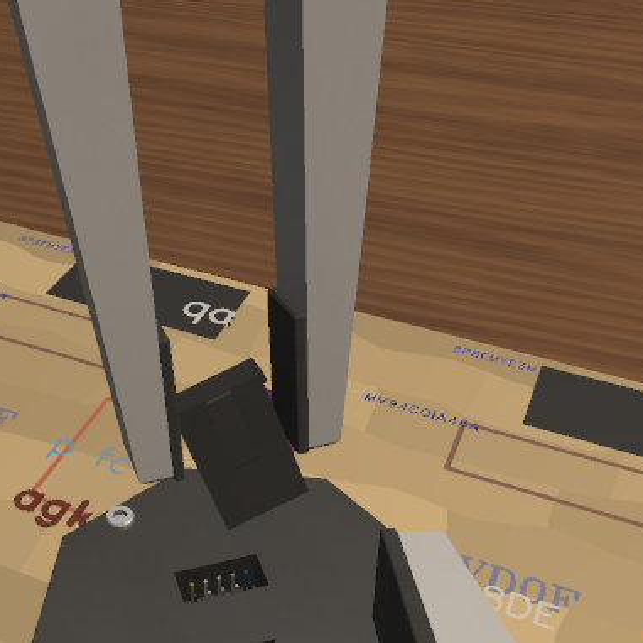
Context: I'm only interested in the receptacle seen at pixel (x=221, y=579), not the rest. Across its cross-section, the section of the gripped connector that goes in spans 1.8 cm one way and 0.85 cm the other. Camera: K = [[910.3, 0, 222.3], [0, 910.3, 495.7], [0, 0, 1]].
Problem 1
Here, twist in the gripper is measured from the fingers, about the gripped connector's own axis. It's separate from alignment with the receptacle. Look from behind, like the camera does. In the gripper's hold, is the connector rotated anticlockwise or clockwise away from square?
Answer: It's rotated clockwise by 3.1 degrees.
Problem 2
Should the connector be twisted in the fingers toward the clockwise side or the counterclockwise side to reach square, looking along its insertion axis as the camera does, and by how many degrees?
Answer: the counterclockwise side, 3.1 degrees
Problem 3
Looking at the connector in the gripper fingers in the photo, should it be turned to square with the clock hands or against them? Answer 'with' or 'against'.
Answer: against
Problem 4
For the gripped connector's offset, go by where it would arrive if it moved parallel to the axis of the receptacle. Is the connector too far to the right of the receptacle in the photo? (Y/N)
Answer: Y
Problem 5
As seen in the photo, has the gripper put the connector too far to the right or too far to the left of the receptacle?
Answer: It has put it too far to the right.
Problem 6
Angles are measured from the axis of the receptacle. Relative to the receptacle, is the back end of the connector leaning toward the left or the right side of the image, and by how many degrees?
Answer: Toward the left side, 22.6 degrees
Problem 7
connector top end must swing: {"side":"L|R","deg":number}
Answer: {"side":"R","deg":22.6}
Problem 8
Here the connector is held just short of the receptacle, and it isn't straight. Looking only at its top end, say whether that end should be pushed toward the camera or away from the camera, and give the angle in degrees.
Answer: Toward the camera, 13.7°
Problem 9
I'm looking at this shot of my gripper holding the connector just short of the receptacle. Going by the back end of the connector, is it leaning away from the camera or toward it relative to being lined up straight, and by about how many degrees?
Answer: Away from the camera, 13.7°
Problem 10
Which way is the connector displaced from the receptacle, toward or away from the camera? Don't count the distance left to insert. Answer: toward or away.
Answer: away
